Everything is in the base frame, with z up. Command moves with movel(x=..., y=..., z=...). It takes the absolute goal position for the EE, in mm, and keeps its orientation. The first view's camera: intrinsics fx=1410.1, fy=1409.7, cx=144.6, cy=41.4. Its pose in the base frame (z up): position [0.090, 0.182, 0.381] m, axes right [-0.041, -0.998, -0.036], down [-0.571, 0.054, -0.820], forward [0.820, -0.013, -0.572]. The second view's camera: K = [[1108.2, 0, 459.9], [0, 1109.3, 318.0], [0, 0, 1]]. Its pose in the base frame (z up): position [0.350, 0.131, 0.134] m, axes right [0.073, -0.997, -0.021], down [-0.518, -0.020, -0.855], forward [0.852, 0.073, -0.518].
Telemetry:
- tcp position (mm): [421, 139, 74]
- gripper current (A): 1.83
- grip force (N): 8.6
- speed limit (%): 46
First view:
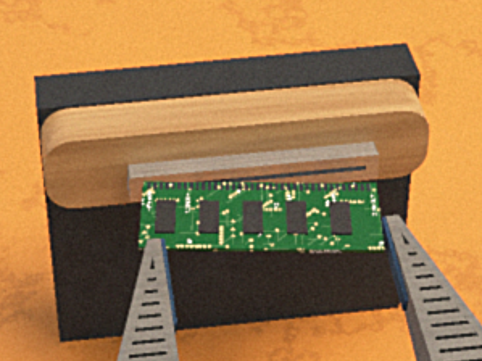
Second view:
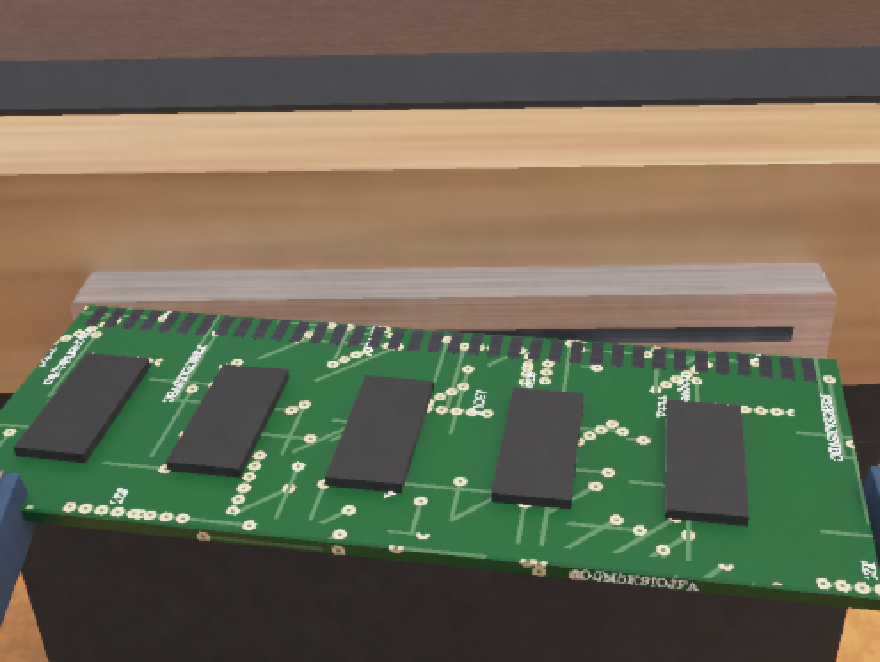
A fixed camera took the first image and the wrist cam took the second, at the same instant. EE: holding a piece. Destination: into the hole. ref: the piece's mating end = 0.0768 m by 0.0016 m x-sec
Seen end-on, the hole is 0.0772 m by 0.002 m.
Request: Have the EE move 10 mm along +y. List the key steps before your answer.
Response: Now at [421, 139, 74]
Move by [0, 10, 0]
x: 421 + 0 = 421
y: 139 + 10 = 149
z: 74 + 0 = 74
Final answer: movel(x=421, y=149, z=74)
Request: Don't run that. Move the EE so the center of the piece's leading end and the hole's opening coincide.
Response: movel(x=433, y=139, z=67)
